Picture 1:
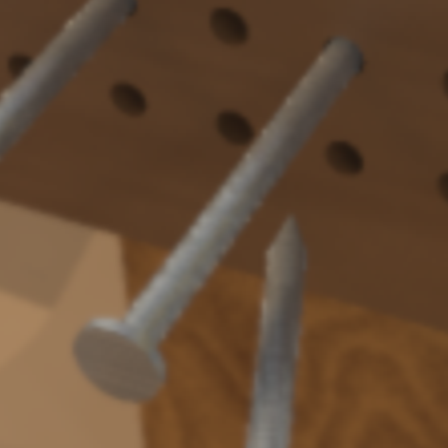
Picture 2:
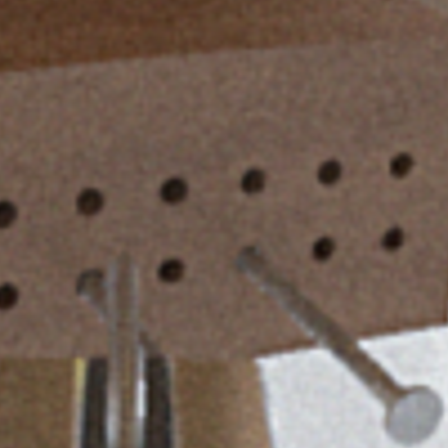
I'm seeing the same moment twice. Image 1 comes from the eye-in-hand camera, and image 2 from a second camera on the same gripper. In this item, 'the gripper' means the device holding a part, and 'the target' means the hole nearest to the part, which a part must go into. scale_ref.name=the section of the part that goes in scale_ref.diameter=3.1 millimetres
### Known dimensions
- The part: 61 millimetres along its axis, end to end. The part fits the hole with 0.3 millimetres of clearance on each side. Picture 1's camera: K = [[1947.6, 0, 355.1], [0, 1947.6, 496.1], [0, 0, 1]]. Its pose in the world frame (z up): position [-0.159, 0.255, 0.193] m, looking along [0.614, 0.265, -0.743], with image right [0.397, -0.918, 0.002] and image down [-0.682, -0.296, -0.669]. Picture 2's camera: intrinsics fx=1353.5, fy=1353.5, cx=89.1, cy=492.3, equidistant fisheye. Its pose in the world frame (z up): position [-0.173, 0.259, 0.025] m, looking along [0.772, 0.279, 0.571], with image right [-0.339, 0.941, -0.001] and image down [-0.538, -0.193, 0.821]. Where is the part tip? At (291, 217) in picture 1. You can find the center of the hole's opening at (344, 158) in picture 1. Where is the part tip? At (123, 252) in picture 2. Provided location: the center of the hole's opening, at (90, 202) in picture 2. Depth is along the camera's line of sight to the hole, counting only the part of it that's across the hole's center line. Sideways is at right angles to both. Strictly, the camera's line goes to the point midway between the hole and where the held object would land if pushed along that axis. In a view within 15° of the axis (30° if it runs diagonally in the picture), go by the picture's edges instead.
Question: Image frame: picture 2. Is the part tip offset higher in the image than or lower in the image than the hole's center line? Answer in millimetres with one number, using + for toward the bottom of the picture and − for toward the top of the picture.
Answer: 2
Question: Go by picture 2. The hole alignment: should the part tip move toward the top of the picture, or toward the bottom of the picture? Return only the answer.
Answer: up
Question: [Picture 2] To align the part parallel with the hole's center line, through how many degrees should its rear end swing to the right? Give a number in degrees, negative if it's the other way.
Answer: 21
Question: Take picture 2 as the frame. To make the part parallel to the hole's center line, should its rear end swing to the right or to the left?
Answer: right
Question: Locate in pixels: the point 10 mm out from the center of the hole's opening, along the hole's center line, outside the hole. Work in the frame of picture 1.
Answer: (296, 226)
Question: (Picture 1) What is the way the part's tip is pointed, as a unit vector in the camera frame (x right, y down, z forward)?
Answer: [0.04, -0.73, 0.68]
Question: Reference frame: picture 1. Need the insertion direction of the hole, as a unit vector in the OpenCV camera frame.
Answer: [0.40, -0.68, 0.61]
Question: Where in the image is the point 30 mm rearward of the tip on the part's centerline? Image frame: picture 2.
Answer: (124, 393)
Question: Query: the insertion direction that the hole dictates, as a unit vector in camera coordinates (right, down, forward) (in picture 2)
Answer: [-0.34, -0.54, 0.77]
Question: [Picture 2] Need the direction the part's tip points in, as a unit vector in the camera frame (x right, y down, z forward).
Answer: [0.02, -0.58, 0.81]
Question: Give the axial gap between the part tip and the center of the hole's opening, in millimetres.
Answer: 11 mm
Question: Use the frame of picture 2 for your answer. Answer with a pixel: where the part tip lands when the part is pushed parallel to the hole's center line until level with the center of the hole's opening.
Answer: (89, 215)
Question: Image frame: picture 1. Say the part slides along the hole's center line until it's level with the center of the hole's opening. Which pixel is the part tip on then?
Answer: (344, 142)
